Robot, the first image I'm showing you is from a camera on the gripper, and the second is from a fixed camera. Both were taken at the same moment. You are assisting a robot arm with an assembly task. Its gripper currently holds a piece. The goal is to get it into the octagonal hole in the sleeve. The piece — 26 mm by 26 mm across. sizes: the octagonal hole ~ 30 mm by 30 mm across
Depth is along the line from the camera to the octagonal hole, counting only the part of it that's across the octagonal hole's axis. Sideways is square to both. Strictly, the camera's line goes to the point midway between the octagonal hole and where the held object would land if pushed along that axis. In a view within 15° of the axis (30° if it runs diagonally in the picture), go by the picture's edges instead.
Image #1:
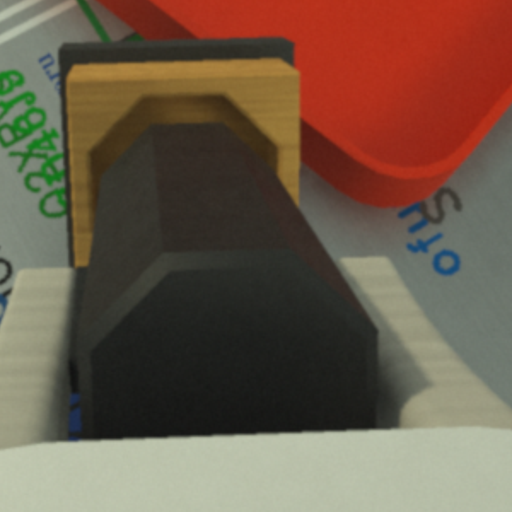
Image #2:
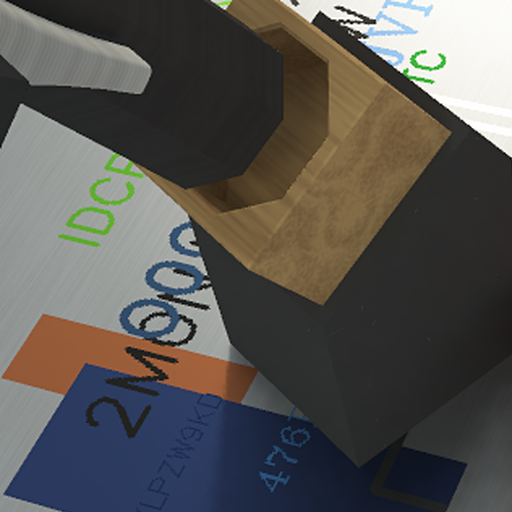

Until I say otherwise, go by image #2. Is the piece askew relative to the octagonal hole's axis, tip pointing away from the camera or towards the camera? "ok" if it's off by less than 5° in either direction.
ok

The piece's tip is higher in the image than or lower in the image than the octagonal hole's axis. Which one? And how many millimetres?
0.9 mm lower

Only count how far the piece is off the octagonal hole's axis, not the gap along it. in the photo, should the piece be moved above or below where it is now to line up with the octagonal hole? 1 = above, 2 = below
1
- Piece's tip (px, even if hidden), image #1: (188, 205)
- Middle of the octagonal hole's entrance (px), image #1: (185, 190)
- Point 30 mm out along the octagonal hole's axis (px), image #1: (198, 241)
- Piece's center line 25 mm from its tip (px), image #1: (198, 252)
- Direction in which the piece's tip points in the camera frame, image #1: [-0.03, -0.23, 0.97]
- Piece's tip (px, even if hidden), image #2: (218, 108)
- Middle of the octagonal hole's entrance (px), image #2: (247, 118)
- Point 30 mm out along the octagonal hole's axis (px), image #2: (128, 45)
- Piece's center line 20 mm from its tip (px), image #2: (138, 59)
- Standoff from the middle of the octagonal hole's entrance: 6.7 mm
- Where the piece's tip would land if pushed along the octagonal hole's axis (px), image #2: (243, 123)
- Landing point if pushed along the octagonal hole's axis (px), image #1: (186, 195)
